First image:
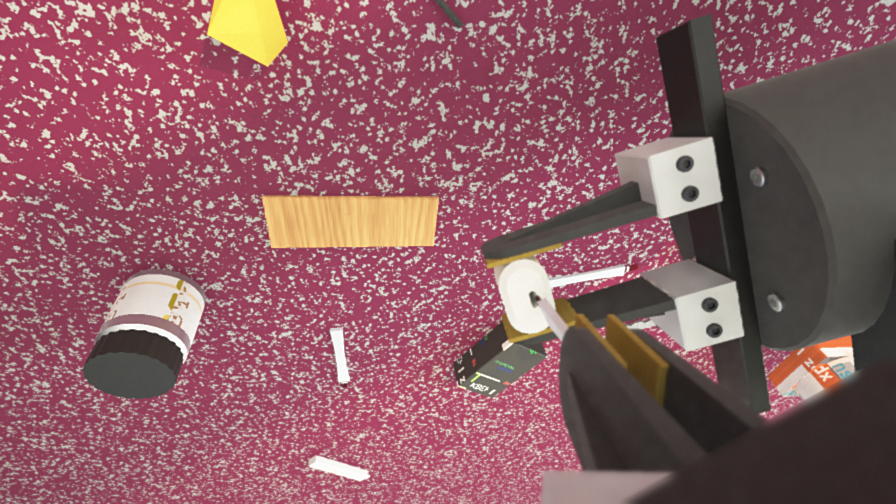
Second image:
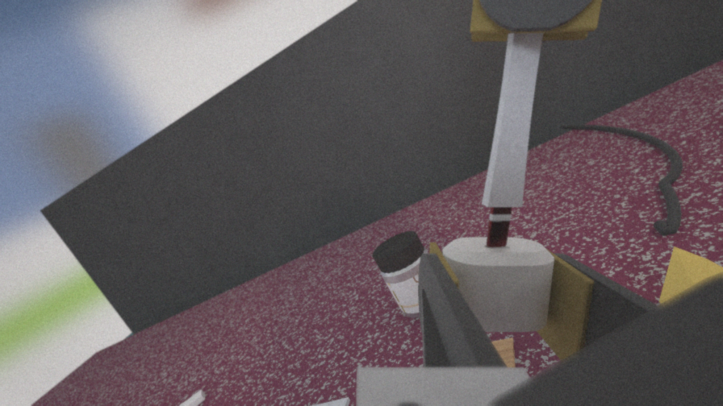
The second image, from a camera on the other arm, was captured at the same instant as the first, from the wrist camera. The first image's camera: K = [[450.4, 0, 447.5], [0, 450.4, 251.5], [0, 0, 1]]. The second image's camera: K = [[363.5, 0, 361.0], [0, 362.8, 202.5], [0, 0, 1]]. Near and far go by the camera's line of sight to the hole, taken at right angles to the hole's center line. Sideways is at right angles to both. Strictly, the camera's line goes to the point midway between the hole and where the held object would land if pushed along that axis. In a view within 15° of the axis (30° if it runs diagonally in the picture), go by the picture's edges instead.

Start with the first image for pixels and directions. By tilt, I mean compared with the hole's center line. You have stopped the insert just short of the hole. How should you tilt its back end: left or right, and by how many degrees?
Left, 3°
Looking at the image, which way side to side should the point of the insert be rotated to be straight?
Right
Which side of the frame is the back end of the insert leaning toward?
Right
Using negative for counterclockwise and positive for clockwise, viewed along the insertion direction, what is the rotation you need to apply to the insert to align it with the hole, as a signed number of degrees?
+9°
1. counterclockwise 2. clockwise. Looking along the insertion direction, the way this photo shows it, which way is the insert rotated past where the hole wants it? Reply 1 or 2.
1
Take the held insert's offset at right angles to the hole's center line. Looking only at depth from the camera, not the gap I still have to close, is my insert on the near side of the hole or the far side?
It's on the far side.
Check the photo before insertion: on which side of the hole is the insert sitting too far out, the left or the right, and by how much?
The right, 1.0 mm
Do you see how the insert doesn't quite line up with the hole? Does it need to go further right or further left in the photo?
It needs to go further left.
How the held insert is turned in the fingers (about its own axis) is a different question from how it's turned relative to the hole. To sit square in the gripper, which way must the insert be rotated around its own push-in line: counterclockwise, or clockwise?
It must be rotated clockwise, by 27 degrees.
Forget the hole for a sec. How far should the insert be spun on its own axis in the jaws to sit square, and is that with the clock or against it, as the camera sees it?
27 degrees with the clock
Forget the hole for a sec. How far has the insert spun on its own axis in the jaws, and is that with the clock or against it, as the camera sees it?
27 degrees against the clock
